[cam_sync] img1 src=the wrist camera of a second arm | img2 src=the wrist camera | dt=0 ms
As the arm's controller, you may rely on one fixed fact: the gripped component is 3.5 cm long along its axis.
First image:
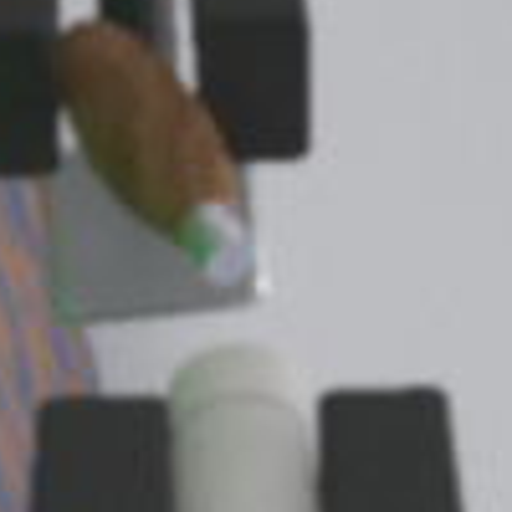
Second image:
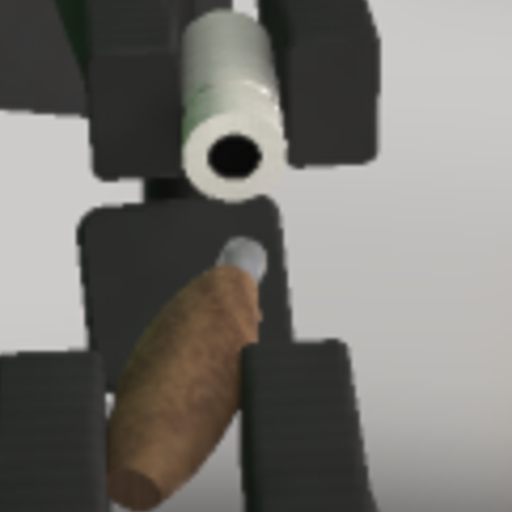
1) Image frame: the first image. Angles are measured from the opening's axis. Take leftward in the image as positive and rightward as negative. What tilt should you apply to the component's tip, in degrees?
19.4°
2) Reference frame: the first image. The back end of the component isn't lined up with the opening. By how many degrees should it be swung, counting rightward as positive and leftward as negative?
+19.4°
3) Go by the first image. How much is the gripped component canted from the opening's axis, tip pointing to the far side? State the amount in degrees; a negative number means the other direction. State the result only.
4.3
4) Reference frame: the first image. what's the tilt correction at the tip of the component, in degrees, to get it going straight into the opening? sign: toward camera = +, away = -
+4.3°
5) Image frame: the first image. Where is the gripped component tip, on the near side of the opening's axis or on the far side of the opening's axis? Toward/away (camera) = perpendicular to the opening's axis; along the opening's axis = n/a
Near side
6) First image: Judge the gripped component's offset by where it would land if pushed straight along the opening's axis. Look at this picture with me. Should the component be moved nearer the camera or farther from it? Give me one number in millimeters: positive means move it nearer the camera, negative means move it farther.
-4 mm
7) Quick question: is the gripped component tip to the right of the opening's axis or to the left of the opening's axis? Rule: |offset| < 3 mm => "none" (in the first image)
none
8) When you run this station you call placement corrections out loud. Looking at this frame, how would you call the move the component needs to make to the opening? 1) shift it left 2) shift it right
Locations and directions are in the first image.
1
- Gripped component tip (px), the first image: x=230, y=262
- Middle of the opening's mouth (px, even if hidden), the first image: x=234, y=395
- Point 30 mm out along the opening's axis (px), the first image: x=214, y=182
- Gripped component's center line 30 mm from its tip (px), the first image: x=101, y=71
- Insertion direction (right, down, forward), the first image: [0.07, 0.64, -0.76]
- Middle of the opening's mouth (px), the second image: x=234, y=157
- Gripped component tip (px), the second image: x=245, y=255
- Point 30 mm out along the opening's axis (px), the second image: x=249, y=326
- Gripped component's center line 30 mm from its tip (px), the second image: x=150, y=452
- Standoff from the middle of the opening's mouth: 12 mm
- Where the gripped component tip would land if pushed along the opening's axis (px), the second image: x=240, y=192
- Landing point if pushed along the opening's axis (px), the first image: x=239, y=352
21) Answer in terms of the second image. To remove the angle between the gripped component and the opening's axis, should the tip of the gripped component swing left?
Yes
